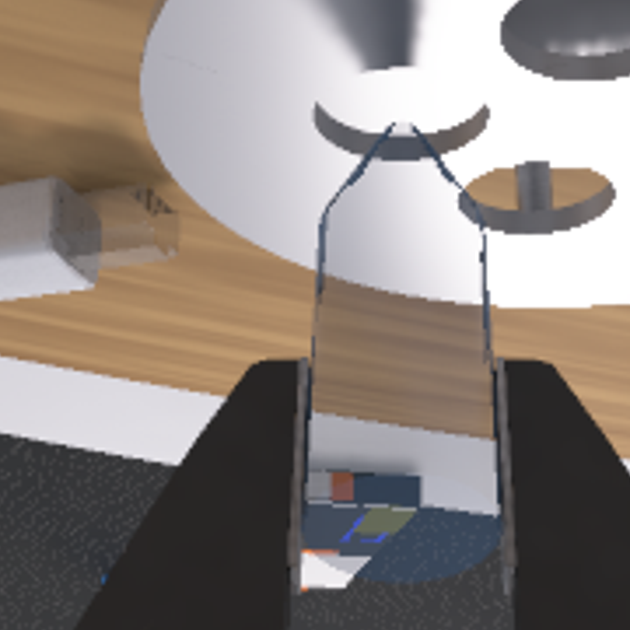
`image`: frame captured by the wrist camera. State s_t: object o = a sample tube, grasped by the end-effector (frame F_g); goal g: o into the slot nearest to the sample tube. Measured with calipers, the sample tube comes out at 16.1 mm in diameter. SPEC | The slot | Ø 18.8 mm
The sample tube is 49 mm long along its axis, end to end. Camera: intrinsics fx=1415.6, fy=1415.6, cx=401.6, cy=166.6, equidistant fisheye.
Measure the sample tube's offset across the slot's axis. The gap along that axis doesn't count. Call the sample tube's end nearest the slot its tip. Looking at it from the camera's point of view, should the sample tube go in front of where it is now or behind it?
behind
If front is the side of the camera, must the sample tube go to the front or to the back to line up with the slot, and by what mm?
To the back, 1.2 mm.
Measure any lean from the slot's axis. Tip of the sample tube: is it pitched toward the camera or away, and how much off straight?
Away, 18.7°
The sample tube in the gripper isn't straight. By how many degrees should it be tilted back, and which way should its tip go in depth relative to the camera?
18.7°, tip toward the camera
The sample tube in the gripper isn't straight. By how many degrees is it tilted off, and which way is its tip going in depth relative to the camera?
18.7°, tip away from the camera
